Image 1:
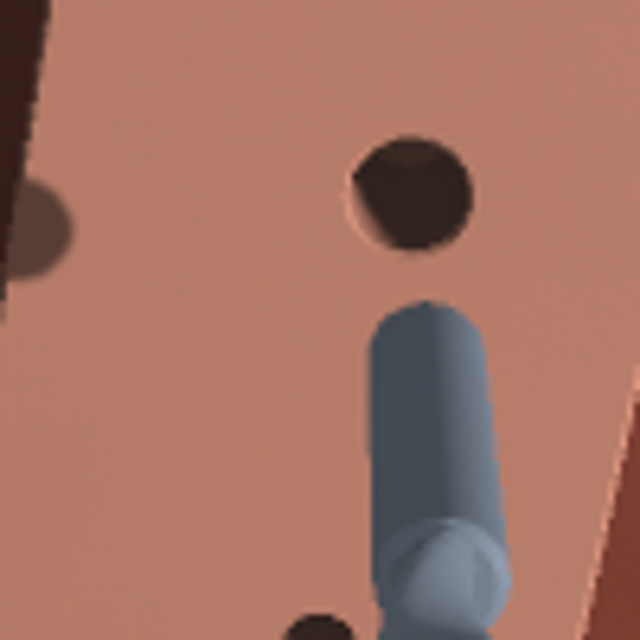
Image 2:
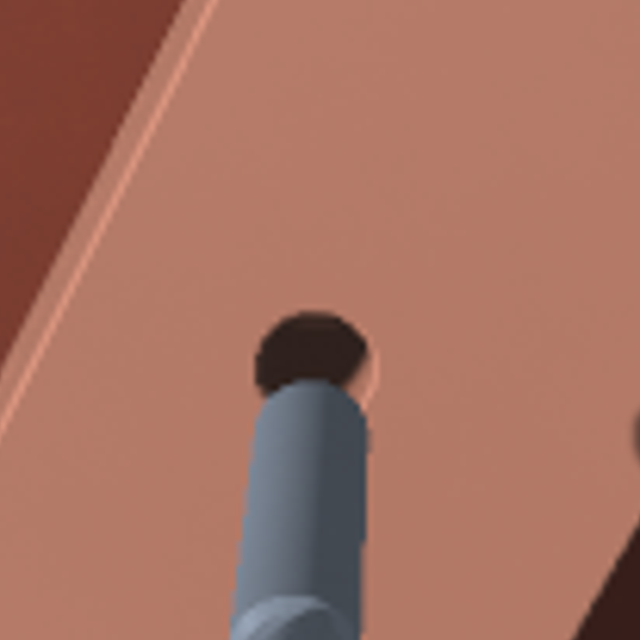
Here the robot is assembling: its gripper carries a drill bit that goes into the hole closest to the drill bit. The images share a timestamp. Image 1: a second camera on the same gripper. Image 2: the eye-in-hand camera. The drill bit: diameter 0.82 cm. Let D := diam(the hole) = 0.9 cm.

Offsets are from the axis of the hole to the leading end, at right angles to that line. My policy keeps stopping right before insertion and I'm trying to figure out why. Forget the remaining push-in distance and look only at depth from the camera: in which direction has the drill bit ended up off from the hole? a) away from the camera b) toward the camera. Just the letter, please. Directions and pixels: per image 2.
b

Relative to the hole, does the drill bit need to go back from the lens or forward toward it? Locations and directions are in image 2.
Back from the lens, 4 mm.

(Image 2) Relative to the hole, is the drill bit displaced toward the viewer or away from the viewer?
Toward the viewer
